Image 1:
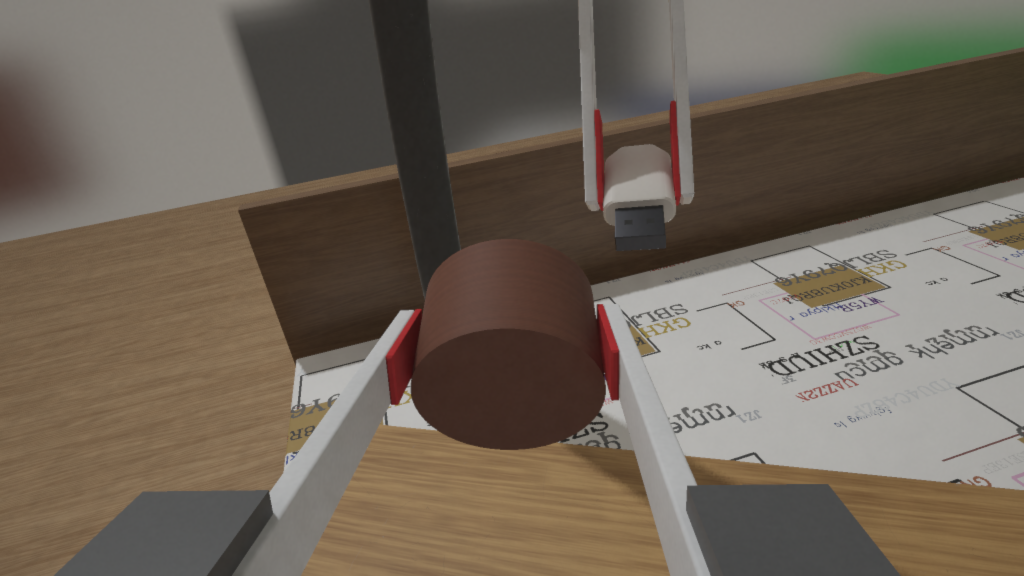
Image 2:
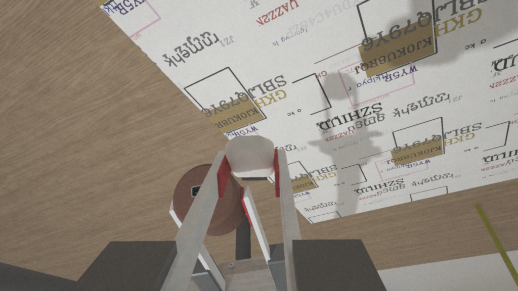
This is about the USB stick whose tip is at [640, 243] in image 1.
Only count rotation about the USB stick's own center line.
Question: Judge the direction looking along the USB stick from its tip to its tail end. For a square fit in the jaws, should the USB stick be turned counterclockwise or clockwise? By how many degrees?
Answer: 0.0 deg
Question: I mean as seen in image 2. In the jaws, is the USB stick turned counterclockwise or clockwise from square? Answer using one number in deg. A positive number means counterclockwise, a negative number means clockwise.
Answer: 0.0
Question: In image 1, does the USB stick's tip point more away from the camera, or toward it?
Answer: toward
